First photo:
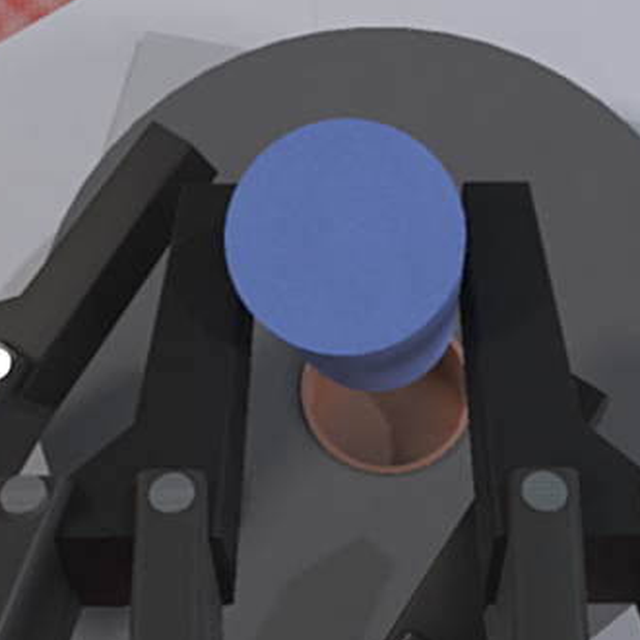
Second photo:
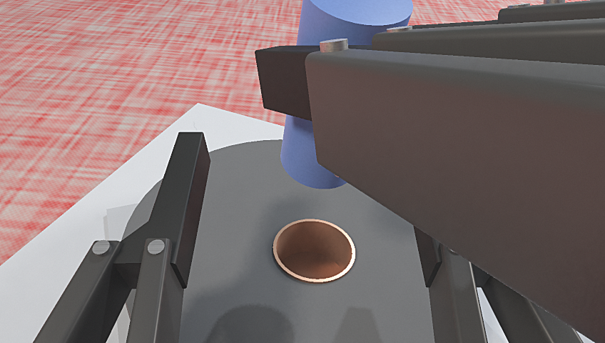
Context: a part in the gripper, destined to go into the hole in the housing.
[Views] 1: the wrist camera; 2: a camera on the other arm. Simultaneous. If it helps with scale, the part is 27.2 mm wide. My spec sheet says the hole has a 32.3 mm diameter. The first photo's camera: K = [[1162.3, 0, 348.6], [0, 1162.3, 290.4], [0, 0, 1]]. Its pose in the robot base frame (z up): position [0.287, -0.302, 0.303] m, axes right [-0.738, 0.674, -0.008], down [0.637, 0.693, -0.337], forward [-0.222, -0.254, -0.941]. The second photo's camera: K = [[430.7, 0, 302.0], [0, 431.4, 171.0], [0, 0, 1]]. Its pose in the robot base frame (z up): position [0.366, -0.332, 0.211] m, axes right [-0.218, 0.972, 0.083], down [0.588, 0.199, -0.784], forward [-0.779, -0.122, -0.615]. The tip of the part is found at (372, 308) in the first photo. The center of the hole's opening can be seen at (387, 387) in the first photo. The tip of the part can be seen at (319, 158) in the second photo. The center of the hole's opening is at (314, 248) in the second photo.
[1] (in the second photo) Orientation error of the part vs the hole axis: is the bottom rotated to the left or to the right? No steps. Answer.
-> Left
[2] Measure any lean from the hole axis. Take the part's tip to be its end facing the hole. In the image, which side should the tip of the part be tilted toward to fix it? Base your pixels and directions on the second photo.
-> Right
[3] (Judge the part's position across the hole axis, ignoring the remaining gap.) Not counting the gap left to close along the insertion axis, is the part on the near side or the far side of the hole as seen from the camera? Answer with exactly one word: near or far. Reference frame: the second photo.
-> near
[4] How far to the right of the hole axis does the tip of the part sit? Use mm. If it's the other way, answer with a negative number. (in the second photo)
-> -3
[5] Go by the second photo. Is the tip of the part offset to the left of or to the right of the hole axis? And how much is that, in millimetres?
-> Left, 3 mm
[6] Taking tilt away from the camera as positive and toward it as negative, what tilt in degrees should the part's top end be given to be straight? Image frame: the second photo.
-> +11°
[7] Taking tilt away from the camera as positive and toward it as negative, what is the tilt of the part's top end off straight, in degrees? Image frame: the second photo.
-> -11°
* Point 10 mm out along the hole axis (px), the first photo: (388, 374)
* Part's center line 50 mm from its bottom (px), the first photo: (350, 251)
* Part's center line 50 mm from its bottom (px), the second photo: (350, 31)
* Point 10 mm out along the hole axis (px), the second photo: (316, 231)
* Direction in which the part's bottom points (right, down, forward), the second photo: [-0.14, 0.65, 0.75]
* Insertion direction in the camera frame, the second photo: [-0.08, 0.78, 0.61]
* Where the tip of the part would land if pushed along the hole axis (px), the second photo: (306, 250)
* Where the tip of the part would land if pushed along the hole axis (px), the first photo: (370, 385)
